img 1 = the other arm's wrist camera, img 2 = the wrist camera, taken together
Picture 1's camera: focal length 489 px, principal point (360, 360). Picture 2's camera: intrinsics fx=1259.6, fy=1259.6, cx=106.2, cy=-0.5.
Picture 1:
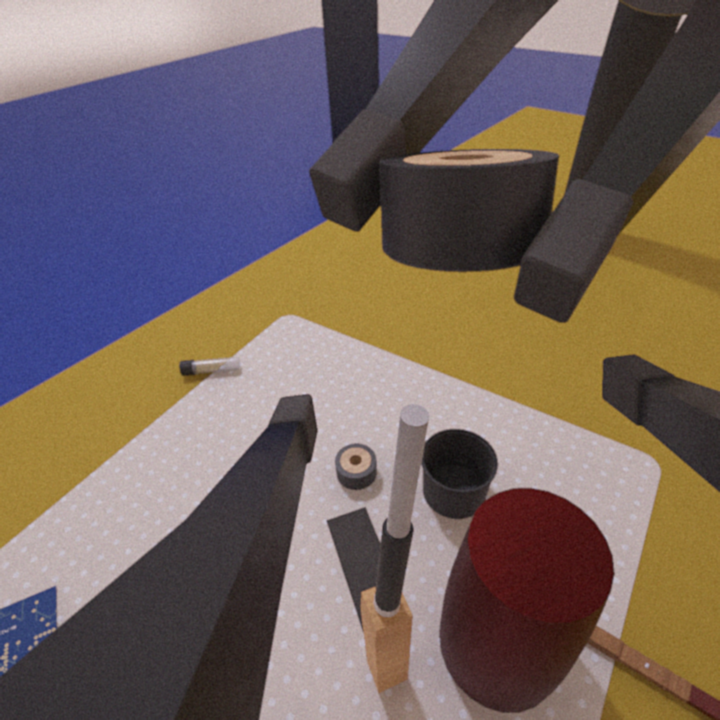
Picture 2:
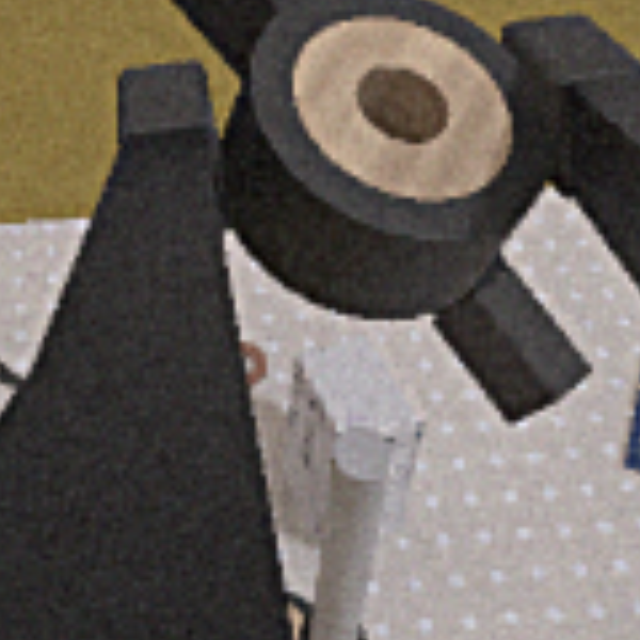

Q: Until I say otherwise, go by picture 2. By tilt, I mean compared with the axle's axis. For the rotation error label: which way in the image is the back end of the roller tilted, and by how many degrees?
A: Right, 14°

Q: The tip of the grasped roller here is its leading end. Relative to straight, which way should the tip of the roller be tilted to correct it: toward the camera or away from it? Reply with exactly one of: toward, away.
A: toward

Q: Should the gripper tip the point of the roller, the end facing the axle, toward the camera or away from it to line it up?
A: Toward the camera
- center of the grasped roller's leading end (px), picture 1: (462, 248)
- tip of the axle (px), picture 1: (414, 414)
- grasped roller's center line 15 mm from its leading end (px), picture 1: (465, 168)
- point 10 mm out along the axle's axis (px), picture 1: (418, 389)
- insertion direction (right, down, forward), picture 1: [-0.03, 0.75, 0.66]
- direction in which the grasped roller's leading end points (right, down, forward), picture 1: [0.05, 0.89, 0.46]
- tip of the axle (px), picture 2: (362, 453)
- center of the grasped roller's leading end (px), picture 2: (352, 193)
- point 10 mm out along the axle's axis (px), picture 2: (369, 413)
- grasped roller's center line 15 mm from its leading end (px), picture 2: (396, 114)
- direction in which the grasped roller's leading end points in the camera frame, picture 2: [-0.16, 0.65, 0.74]
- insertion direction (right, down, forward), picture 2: [0.05, 0.76, 0.65]
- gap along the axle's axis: 53.4 mm
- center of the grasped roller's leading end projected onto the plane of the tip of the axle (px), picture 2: (321, 447)
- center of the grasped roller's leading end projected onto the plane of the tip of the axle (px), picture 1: (429, 426)
